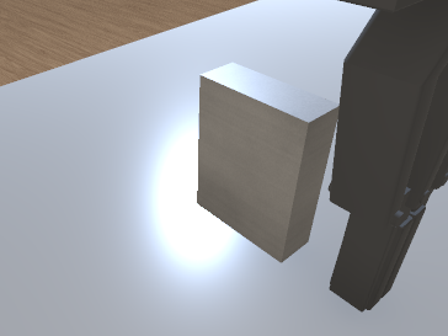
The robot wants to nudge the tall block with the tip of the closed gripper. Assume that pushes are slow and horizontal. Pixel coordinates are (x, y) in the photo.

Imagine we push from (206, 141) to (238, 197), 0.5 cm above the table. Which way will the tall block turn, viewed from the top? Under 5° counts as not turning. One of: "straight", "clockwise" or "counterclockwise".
counterclockwise
